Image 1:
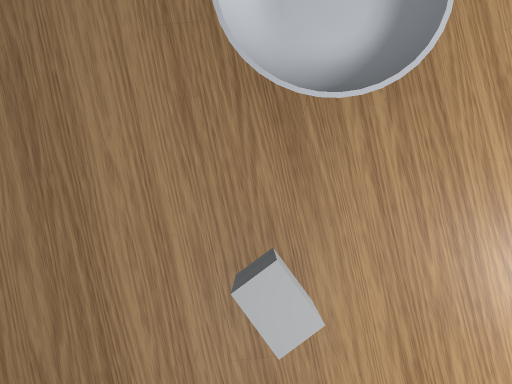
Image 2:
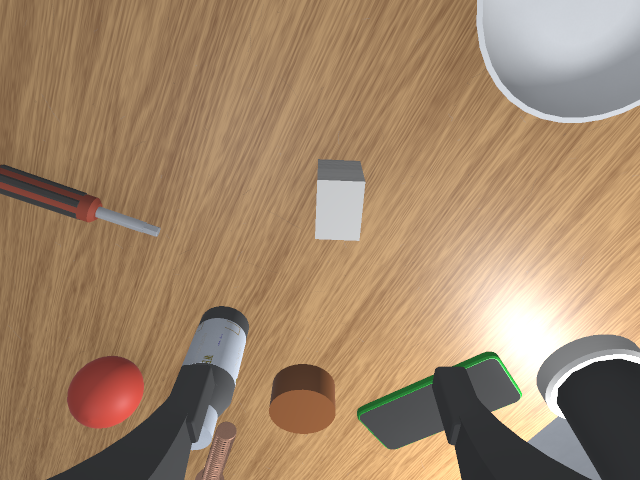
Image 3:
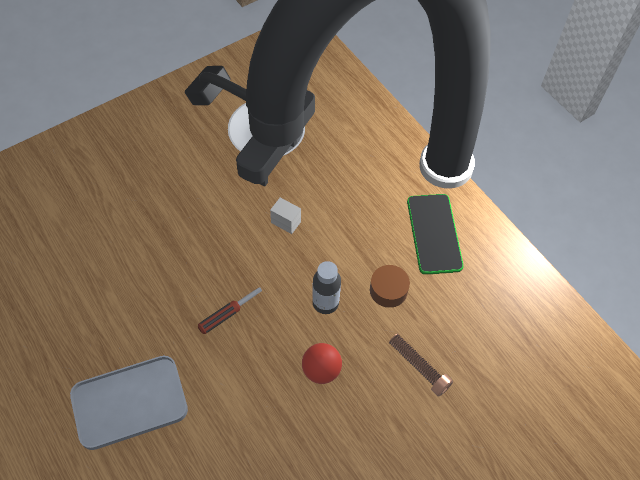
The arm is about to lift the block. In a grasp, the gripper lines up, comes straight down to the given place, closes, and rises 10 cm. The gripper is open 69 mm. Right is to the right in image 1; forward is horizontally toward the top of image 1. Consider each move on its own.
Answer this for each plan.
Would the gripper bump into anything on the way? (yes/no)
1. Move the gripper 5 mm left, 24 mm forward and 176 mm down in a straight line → yes
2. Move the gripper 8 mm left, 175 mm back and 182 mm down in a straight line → yes
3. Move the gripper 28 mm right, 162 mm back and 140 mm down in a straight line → yes
